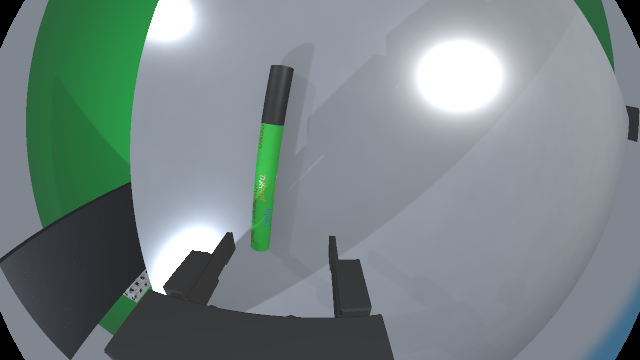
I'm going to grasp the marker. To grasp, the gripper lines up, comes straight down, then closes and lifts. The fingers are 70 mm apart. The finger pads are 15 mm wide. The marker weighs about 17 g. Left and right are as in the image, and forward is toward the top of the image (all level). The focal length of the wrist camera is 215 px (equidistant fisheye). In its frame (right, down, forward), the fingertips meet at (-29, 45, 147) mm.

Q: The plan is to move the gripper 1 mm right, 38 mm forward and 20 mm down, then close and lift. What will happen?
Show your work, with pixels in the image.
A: Open fingertips: (237, 183) and (329, 184)
Their height above the table: 8 mm
Way in: clear.
The fingers overlap it by 8 mm from their tips.
Width at the pads: 15 mm
Once gripped, the pads press on it head-on.
Weight: about 17 g
Center of mass: (267, 165), 15 mm horizontally from the middle of where it's gripped
The pads can hold that.
Answer: It's held firmly, and lifts cleanly.

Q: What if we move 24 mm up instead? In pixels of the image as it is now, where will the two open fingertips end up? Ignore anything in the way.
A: (222, 259) and (330, 265)

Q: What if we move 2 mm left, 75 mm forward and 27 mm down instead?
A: (233, 133) and (325, 131)

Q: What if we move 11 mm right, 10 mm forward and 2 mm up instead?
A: (244, 231) and (344, 233)

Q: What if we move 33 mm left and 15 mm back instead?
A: (202, 252) and (284, 260)

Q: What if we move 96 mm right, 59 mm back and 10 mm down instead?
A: (356, 289) and (425, 282)

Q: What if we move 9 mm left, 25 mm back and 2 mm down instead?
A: (230, 263) and (315, 268)
